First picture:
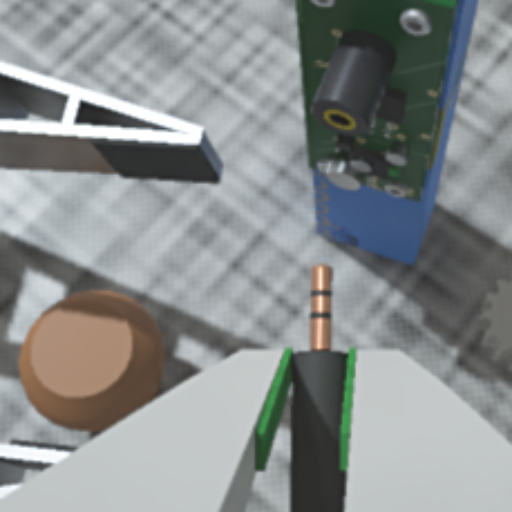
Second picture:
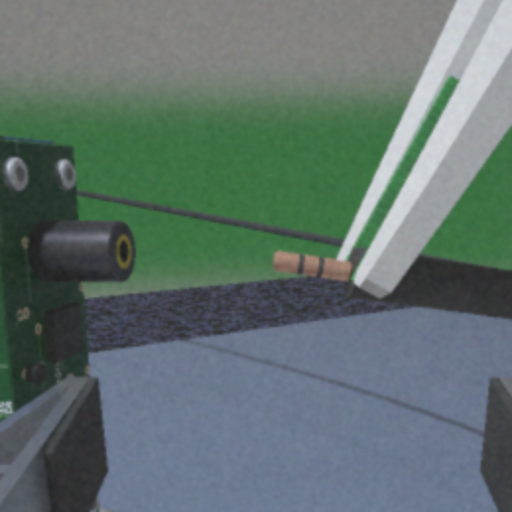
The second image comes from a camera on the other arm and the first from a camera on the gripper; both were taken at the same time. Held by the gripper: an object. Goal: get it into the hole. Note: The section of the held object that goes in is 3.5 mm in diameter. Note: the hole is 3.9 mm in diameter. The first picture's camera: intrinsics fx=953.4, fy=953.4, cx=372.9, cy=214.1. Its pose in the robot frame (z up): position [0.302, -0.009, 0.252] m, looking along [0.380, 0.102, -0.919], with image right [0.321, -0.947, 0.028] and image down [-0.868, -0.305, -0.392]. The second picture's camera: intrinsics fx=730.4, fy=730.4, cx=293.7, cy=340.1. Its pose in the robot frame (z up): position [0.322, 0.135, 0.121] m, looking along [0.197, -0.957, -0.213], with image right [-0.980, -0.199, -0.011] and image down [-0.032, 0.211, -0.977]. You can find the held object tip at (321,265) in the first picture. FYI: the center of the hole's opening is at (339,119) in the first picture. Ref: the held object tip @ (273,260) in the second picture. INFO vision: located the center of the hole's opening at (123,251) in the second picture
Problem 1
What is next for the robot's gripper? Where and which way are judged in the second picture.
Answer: Tilt the object's rear end 8° up in the image and 20° closer to the camera, pivoting on its tip. Shift the object 1.3 mm up in the image and 6.0 mm closer to the camera. Then guide it straight in.
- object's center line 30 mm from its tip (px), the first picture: (319,458)
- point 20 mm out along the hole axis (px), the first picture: (298,222)
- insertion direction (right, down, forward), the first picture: [0.32, -0.87, 0.38]
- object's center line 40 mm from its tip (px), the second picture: (488,291)
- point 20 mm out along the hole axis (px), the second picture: (235,252)
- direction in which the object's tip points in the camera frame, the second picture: [-0.98, -0.13, -0.16]
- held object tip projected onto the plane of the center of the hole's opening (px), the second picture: (138,259)
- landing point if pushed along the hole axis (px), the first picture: (372,135)
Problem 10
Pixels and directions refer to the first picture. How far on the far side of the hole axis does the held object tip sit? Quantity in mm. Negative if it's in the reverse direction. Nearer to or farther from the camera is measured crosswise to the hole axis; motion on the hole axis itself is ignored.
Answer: 0.9
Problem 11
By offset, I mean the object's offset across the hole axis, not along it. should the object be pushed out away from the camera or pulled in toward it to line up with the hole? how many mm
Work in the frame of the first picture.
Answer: pulled in toward the camera, 0.9 mm
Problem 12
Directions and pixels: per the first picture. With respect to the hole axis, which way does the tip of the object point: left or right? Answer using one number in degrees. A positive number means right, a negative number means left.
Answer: -20
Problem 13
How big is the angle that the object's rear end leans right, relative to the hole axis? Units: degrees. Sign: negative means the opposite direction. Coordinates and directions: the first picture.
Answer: 20
